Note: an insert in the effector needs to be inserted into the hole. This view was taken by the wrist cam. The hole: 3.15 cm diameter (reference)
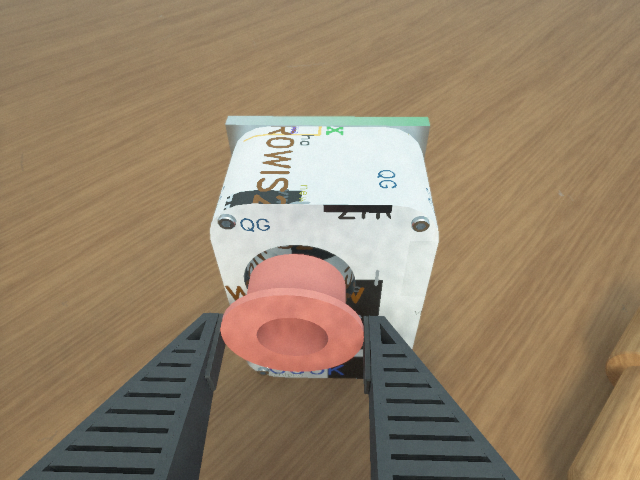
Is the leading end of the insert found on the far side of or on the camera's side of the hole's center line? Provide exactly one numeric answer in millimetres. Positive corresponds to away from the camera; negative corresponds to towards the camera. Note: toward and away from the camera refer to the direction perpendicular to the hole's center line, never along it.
-3.2
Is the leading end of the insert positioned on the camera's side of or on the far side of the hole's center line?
camera's side
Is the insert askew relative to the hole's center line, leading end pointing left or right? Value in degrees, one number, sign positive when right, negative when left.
0
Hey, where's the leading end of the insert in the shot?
(297, 285)
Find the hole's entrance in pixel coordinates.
(299, 282)
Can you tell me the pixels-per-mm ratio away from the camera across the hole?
2.2
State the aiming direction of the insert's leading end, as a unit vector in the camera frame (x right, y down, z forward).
[0.03, -0.72, 0.70]
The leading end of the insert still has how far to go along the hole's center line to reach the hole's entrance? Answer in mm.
3.6 mm
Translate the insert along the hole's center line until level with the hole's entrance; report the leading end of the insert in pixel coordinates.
(298, 275)
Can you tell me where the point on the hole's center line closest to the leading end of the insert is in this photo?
(298, 293)
